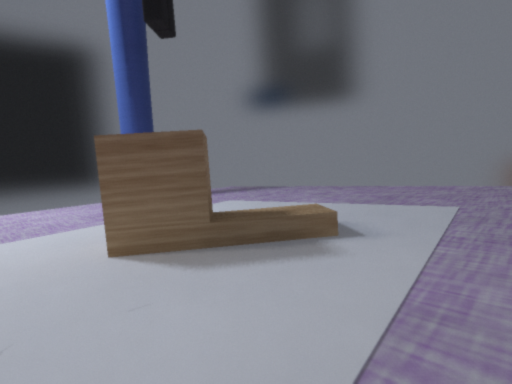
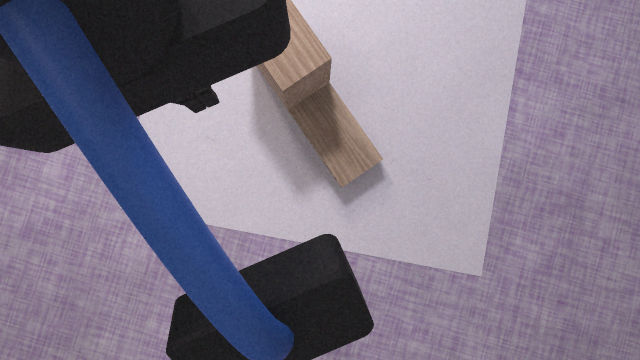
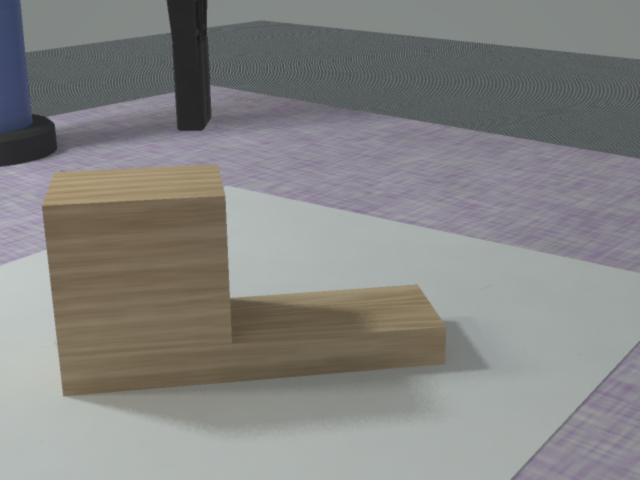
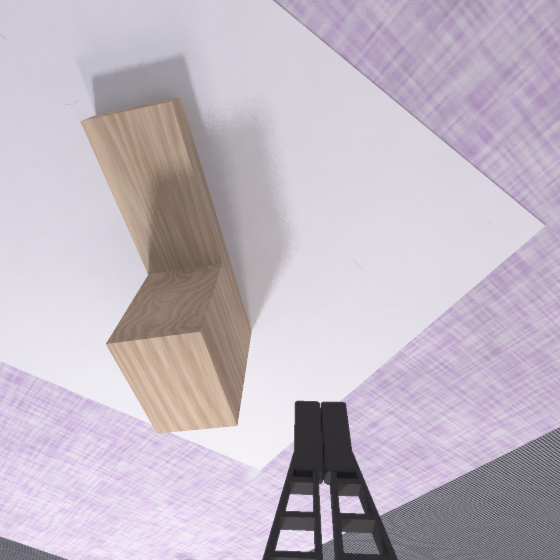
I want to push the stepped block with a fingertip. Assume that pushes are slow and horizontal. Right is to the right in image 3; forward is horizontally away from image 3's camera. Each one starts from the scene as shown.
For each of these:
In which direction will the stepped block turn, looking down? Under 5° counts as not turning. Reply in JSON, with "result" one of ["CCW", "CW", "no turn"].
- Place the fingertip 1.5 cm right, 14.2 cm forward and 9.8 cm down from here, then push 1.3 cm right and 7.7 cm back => {"result": "CW"}
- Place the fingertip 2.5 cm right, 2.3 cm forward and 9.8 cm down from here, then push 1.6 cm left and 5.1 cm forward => {"result": "CCW"}
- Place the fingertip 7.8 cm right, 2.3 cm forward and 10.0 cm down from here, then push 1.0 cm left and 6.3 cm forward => {"result": "CCW"}
